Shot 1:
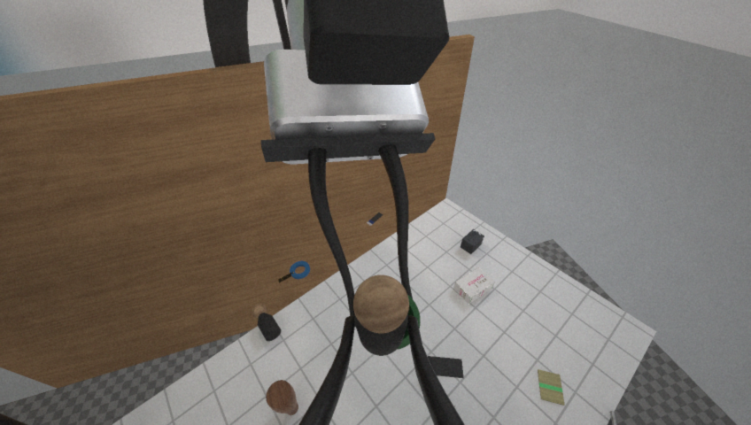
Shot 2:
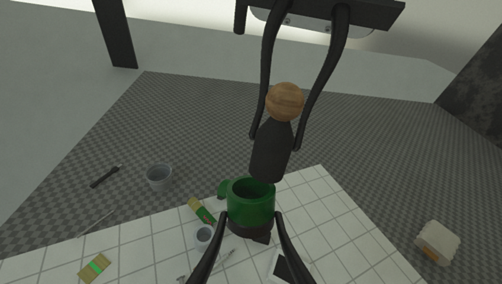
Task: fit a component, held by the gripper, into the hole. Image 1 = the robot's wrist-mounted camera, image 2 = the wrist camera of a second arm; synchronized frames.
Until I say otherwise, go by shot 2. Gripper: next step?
Tilt the component's tail end 10° left and 8° farther from the camera, pivoting on its leading end. Shift the component 9 mm left and 6 mm closer to the camera. Then slide it straight in.
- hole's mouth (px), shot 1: (392, 317)
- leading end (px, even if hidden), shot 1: (381, 330)
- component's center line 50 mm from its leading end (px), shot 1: (381, 298)
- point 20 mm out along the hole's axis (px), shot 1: (403, 311)
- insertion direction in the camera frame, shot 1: [-0.18, 0.45, 0.87]
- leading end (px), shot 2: (265, 172)
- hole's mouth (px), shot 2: (251, 187)
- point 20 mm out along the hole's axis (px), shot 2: (251, 156)
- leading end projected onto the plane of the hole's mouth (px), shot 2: (265, 182)
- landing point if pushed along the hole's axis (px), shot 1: (378, 332)
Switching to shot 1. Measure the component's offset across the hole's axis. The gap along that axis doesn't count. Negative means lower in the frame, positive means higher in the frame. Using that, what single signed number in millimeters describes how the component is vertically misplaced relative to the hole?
-7 mm
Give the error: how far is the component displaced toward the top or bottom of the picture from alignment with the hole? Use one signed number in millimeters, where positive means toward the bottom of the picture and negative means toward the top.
+7 mm
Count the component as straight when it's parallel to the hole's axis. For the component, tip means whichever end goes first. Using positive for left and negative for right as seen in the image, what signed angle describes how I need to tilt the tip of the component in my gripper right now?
12°
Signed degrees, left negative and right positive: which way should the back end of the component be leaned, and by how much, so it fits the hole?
+12°
